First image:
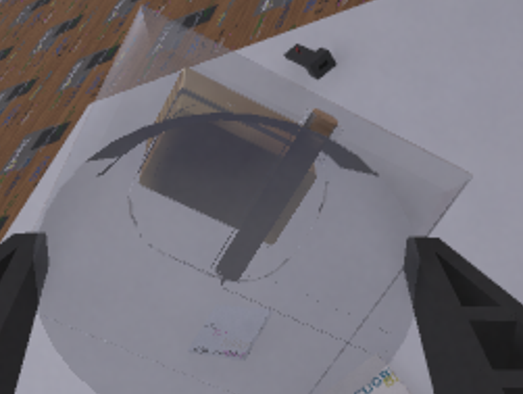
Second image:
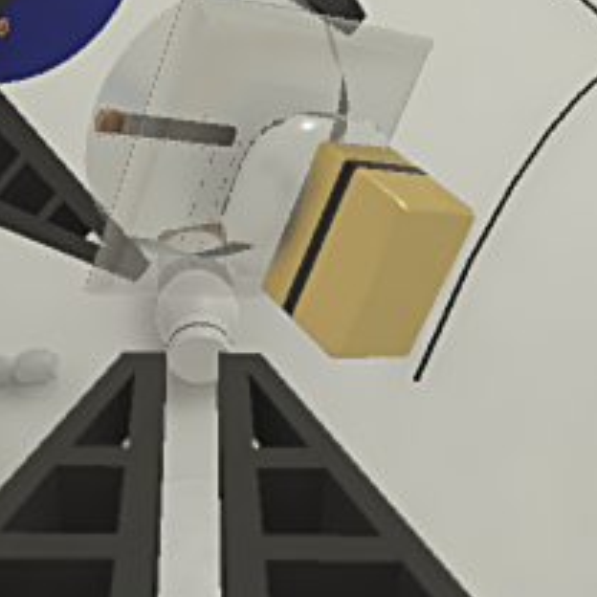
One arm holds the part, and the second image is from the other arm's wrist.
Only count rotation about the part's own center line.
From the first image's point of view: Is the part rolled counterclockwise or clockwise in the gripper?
clockwise
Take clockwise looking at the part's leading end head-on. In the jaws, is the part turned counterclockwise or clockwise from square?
counterclockwise
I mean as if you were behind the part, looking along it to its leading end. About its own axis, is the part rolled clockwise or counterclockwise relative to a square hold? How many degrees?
27° clockwise
